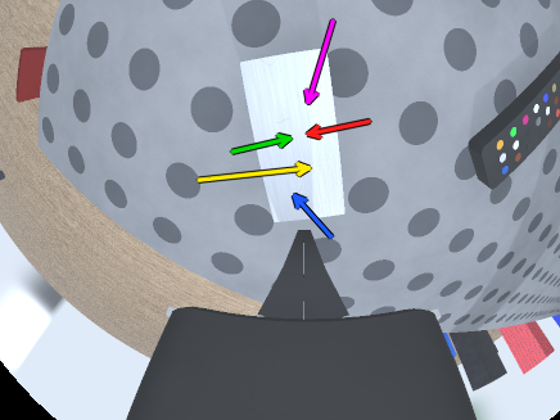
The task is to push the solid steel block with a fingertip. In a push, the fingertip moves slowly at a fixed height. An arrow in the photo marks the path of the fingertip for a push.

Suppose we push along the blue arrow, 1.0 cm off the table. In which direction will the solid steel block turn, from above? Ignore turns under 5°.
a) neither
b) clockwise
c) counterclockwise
b
